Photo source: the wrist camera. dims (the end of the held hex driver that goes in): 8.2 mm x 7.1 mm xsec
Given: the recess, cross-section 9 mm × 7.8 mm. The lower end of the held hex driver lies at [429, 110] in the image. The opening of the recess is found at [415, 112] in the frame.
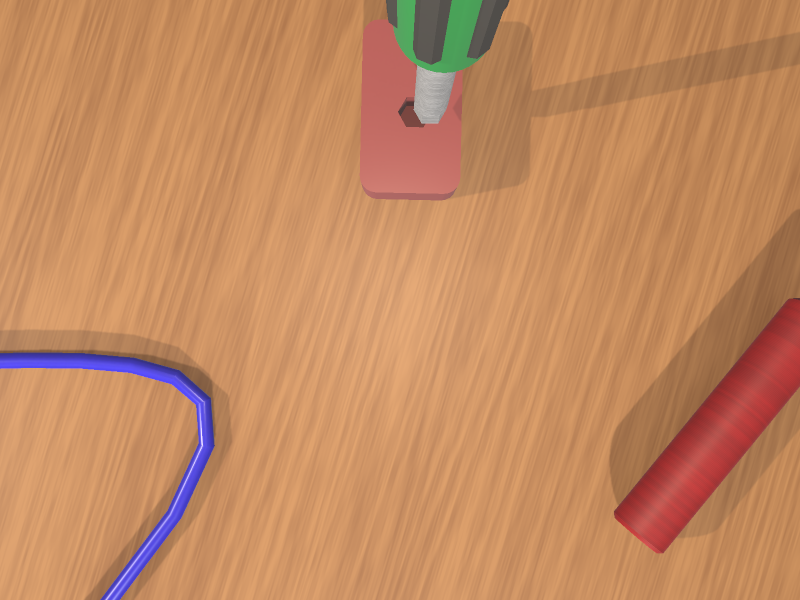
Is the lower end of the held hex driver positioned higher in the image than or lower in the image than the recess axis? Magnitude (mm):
Lower, 1.0 mm

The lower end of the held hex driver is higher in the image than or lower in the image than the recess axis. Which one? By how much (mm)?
Lower, 1.0 mm

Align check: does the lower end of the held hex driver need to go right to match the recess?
No

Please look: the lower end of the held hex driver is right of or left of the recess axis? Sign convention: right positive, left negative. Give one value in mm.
3.6

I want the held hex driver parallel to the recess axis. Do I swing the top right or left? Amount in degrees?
0°

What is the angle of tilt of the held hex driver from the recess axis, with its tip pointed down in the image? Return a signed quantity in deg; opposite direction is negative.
0
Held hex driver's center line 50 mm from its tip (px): [439, 48]
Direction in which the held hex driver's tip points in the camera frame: [0.00, 0.00, 1.00]
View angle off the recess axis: 13°

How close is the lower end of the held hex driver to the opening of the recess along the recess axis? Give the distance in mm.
Hard to tell when looking along the axis: about 0 to 21 mm. A look from the side would help.
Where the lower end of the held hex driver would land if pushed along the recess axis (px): [428, 116]
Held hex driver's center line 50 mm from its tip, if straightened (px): [439, 48]
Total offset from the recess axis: 3.7 mm
